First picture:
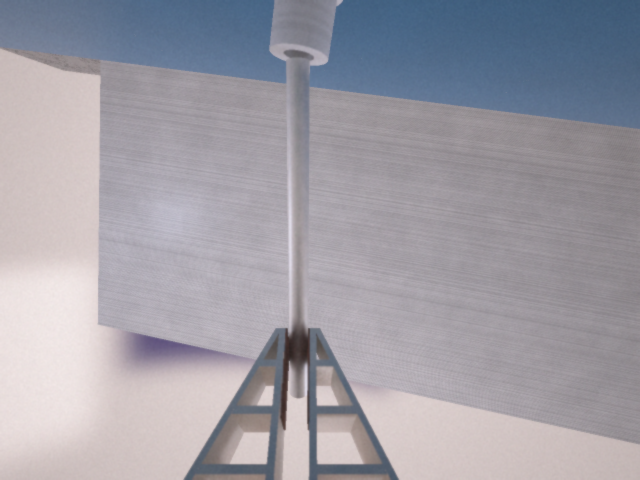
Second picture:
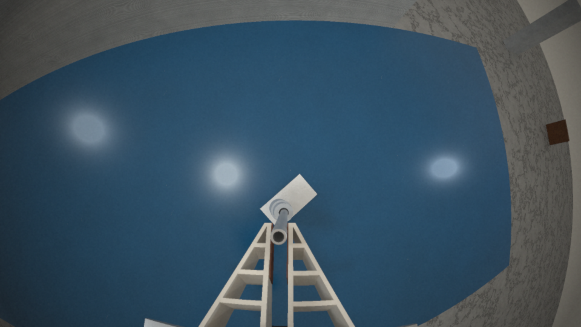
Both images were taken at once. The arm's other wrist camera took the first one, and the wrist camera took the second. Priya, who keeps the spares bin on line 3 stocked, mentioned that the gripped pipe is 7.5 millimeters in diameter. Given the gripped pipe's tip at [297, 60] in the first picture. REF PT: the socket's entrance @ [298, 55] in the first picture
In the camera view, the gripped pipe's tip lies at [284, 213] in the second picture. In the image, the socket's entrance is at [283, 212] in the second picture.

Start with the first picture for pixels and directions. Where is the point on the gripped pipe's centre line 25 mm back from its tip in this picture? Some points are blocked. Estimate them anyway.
[298, 143]
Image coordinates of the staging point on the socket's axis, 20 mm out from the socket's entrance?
[290, 121]
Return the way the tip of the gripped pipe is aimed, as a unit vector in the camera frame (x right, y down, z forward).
[0.01, -0.97, -0.24]
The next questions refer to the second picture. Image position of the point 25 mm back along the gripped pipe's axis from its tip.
[283, 215]
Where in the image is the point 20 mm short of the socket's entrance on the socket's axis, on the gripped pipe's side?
[286, 215]
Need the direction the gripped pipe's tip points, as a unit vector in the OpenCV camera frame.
[-0.01, 0.14, 0.99]
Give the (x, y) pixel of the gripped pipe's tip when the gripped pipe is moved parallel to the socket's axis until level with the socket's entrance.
[283, 212]
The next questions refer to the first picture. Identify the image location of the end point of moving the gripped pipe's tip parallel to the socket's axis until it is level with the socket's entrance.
[298, 55]
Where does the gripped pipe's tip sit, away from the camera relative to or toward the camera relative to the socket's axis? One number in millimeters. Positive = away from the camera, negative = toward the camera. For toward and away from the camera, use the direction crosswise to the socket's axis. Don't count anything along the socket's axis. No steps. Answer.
-0.2
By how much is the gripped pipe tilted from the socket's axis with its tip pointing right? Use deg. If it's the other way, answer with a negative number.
-8
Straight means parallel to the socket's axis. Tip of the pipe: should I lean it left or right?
Right.
